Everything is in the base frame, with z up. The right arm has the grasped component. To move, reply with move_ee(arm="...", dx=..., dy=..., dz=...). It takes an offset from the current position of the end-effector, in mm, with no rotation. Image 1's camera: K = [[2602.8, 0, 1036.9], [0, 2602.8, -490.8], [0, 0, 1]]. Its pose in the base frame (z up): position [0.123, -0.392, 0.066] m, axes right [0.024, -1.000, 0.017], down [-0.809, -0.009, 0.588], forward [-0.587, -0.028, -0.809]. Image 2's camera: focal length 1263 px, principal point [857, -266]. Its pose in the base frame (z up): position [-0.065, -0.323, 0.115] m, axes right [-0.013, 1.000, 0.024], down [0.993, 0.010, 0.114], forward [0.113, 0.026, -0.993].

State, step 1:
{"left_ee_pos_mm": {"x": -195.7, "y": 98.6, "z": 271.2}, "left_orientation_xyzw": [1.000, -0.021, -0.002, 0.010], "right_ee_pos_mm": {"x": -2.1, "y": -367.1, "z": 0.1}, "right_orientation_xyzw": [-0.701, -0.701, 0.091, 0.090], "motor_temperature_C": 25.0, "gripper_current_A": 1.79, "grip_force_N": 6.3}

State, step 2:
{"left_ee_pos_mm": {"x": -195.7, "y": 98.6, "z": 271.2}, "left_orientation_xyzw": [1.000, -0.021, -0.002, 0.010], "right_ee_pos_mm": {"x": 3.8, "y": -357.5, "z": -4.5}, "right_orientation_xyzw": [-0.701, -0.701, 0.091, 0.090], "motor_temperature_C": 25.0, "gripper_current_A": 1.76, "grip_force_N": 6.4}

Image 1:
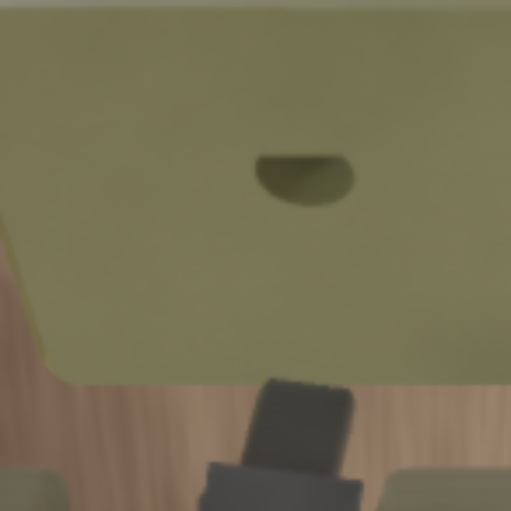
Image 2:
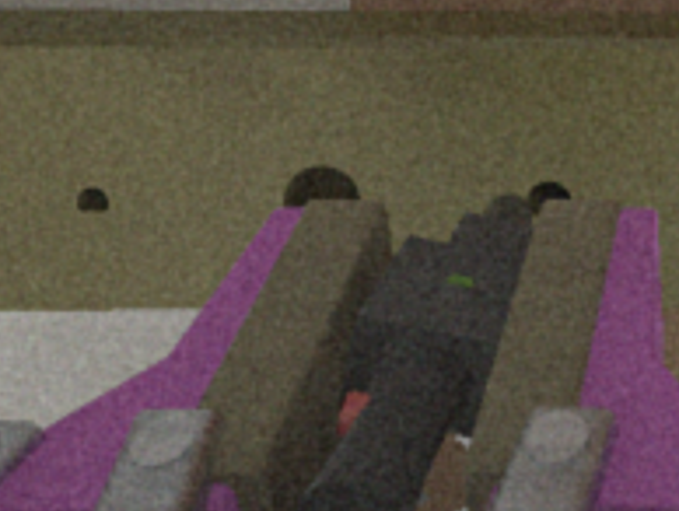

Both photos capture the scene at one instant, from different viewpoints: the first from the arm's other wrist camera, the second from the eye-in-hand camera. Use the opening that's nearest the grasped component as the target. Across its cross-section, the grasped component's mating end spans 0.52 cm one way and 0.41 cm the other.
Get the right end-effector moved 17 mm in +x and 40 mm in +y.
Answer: move_ee(arm="right", dx=17.0, dy=40.0, dz=0.0)

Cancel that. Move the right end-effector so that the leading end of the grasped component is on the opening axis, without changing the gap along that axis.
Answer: move_ee(arm="right", dx=4.3, dy=1.9, dz=0.0)

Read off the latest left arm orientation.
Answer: [1.000, -0.021, -0.002, 0.010]
